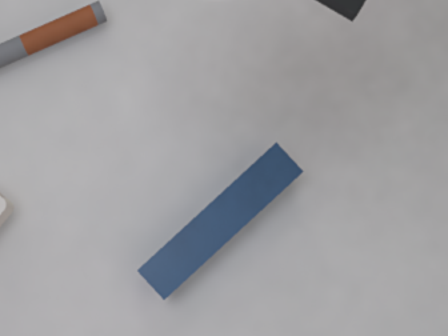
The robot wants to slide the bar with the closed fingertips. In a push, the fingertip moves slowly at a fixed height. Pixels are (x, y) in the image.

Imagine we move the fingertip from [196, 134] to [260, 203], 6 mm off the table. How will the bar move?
It slides, and turns clockwise by about 35° (seen from above).
